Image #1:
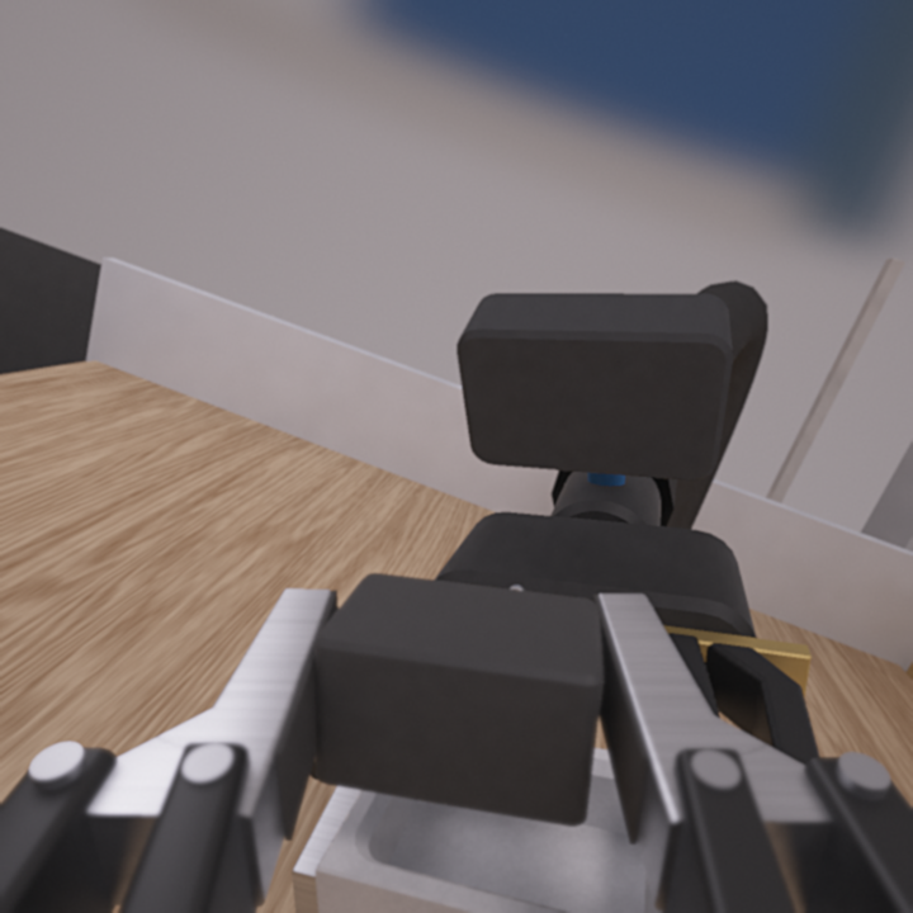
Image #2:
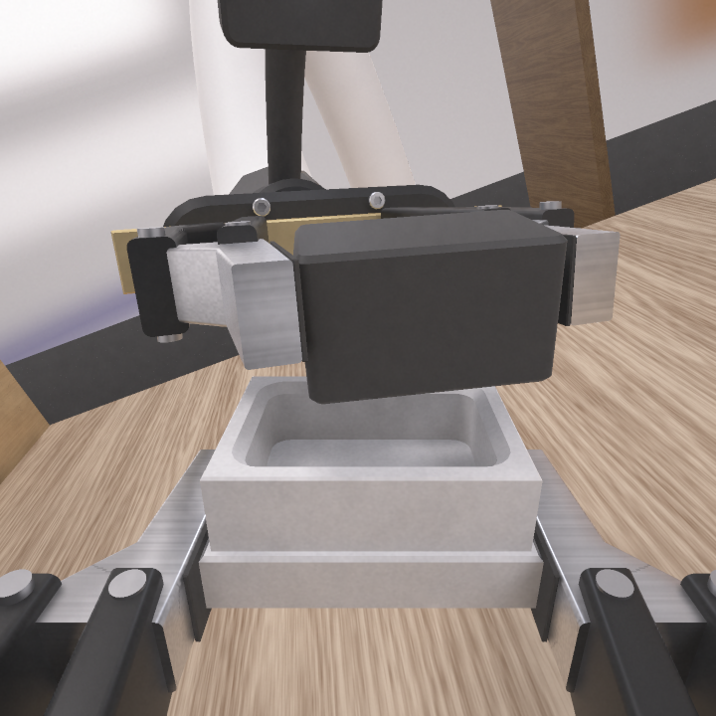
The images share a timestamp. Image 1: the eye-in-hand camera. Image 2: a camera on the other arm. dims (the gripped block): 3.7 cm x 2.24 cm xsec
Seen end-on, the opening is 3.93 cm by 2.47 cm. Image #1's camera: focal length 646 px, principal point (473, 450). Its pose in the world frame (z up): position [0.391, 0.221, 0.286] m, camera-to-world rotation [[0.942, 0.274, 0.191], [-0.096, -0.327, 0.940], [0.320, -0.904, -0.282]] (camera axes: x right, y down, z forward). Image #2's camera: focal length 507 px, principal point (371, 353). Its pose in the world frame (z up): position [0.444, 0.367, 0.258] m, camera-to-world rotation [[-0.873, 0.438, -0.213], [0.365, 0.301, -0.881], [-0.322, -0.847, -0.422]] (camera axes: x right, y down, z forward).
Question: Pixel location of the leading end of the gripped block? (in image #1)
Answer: (459, 752)
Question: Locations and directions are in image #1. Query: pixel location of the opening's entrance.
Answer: (515, 810)
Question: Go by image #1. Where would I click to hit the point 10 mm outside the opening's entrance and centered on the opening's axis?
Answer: (515, 754)
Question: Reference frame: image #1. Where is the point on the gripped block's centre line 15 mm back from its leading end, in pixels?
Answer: (464, 661)
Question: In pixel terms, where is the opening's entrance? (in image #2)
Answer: (371, 417)
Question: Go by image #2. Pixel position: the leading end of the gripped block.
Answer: (420, 362)
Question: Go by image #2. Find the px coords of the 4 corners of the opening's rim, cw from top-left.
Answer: (269, 385), (472, 385), (502, 459), (239, 459)
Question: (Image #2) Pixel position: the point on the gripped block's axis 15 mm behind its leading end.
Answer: (419, 275)
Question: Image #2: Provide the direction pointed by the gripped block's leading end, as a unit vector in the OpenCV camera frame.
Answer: [0.05, 0.90, 0.43]
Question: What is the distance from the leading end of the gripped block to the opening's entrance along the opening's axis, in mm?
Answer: 9.8
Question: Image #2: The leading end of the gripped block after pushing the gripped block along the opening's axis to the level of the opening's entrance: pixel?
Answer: (417, 413)
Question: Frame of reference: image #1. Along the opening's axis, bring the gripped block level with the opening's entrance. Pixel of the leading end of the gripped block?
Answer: (460, 806)
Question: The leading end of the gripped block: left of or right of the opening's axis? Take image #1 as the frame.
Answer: left
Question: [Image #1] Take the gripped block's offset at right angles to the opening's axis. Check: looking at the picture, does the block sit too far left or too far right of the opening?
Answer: Too far left
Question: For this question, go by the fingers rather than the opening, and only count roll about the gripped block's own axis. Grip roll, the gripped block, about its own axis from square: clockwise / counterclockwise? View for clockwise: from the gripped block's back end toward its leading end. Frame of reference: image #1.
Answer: clockwise
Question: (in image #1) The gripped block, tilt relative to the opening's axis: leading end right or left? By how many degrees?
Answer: 3 deg left
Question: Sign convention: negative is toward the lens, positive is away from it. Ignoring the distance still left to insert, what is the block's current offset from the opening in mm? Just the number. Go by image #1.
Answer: 0.6
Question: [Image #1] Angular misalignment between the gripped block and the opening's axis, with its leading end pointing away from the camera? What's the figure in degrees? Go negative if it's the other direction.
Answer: -2
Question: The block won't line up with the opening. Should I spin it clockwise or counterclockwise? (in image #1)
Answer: Spin it 7° clockwise.
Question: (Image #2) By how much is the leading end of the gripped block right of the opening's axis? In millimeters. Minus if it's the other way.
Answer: +8.1
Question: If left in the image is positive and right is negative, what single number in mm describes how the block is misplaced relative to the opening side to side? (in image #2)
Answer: -8.1 mm
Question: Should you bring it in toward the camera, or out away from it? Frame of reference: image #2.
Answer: In toward the camera
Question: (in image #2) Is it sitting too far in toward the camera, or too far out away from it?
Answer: Too far out away from it
